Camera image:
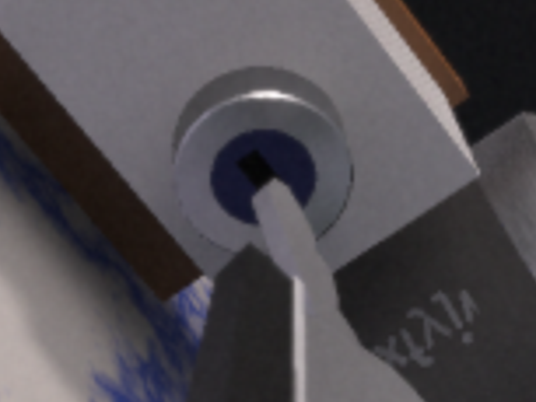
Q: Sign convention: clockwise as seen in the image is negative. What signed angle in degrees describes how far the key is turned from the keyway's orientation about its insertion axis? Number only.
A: 10.6
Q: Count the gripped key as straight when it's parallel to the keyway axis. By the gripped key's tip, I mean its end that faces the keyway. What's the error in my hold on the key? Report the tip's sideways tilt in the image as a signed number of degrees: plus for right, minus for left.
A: -8.1°
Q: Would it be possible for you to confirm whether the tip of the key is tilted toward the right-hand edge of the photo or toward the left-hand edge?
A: It is tilted toward the left-hand edge.
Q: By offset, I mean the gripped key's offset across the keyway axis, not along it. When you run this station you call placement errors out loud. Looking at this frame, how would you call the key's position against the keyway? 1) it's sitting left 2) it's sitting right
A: 2
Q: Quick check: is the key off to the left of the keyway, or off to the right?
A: It's off to the right.
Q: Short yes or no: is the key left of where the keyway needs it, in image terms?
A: No
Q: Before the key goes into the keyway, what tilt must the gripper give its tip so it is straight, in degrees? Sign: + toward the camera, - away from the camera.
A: -14.3°
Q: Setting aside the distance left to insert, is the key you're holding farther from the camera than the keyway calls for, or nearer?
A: Nearer
